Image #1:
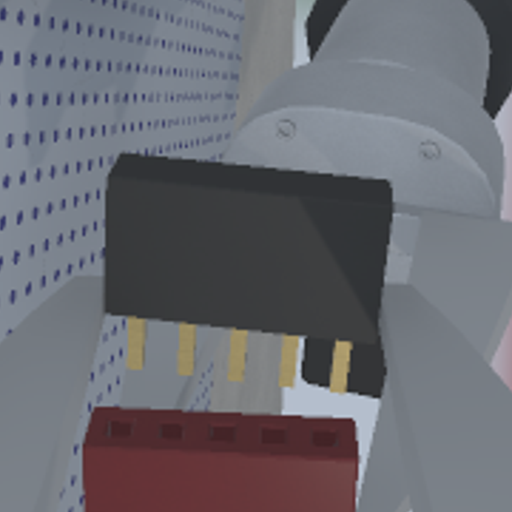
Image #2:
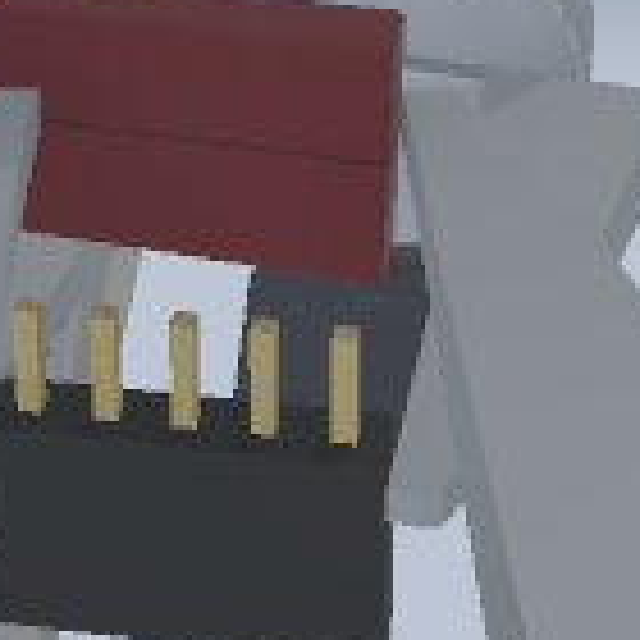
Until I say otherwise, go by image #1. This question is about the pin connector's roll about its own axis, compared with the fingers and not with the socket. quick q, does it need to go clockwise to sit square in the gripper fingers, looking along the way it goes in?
no
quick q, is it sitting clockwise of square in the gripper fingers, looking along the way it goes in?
yes
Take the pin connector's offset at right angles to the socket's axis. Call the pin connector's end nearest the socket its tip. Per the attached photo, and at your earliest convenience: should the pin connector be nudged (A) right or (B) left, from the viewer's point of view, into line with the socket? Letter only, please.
B
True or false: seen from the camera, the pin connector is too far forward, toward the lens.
False
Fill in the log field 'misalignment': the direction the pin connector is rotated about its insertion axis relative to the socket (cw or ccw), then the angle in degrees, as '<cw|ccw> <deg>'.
cw 3
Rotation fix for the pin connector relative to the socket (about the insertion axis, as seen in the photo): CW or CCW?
CCW
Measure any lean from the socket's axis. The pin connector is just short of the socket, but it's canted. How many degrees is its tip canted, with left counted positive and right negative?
+2°
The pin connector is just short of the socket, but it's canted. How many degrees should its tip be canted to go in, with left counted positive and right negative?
-2°
